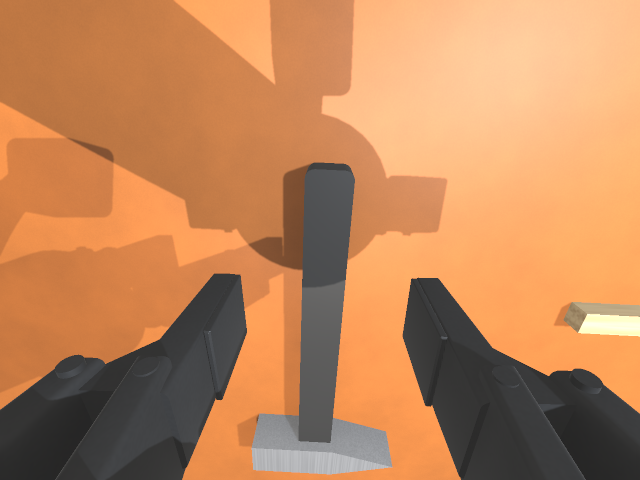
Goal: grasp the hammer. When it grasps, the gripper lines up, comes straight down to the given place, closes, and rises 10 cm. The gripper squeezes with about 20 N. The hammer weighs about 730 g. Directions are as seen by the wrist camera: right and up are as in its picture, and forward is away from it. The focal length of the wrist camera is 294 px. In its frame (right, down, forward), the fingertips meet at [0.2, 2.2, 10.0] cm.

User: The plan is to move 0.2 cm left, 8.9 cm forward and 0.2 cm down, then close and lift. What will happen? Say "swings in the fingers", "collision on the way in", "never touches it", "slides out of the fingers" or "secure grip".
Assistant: swings in the fingers
